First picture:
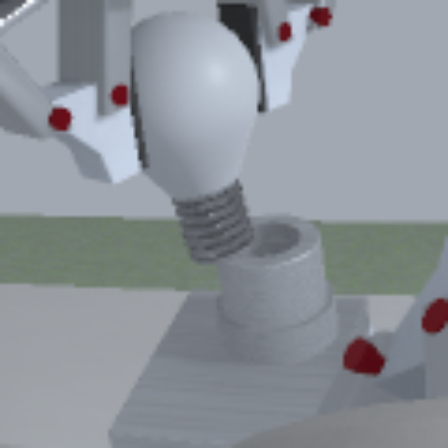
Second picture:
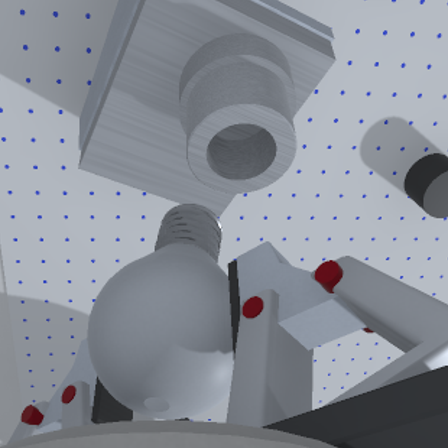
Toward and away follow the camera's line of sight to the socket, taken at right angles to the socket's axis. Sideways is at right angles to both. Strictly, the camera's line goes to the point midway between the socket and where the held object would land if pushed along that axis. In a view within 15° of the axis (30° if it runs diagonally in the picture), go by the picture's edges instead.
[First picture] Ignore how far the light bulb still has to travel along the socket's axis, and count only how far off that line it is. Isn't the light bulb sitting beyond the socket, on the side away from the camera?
No
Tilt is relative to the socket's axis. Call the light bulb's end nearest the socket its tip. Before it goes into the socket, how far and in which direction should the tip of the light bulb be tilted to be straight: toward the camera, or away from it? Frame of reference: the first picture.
6.7° away from the camera
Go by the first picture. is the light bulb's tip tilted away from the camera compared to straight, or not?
no
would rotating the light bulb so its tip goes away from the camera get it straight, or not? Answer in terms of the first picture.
yes
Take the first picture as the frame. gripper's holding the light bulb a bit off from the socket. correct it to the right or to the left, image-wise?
to the right
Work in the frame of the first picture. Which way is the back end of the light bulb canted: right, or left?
It's canted left.
